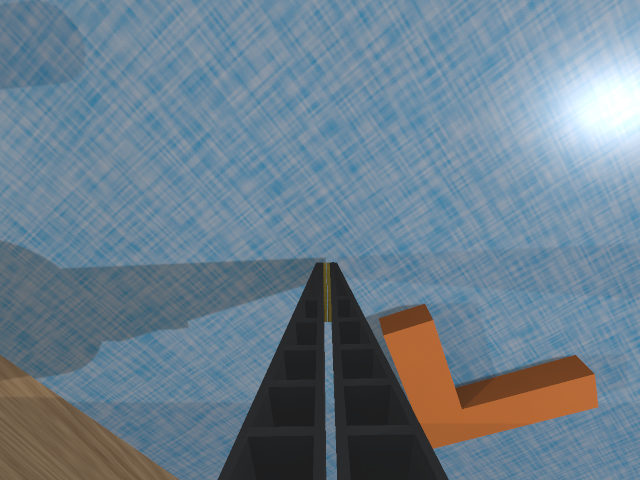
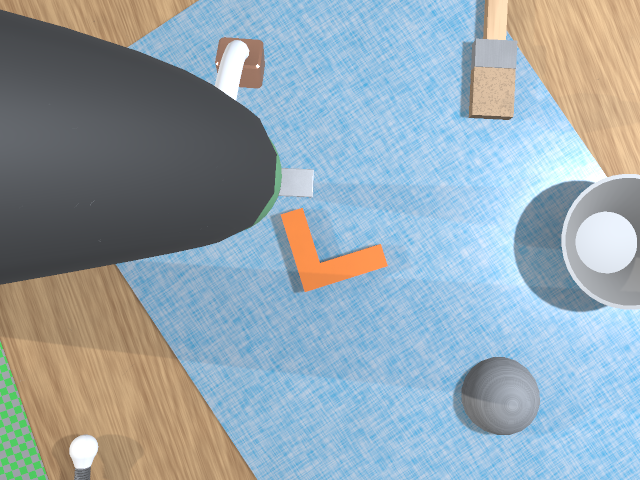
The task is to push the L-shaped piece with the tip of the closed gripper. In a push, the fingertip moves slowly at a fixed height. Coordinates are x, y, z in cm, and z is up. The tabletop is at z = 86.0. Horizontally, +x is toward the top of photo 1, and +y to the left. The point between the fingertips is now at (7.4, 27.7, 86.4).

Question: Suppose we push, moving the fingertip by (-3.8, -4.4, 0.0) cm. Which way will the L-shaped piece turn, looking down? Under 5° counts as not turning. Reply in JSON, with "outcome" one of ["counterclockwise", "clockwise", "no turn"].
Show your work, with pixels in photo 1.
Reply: The push goes from (326, 272) to (423, 348).
In photo 1, it goes mostly right.
The center of mass is at (469, 388).
The push's line passes through the center of mass.
Pushing right, through the center of mass, slides it with almost no turn.
Answer: {"outcome": "no turn"}

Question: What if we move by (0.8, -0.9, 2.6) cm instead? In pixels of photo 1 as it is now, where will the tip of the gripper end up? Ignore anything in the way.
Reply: (356, 287)

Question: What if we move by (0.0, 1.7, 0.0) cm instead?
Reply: (286, 272)

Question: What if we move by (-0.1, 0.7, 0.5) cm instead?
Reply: (308, 279)
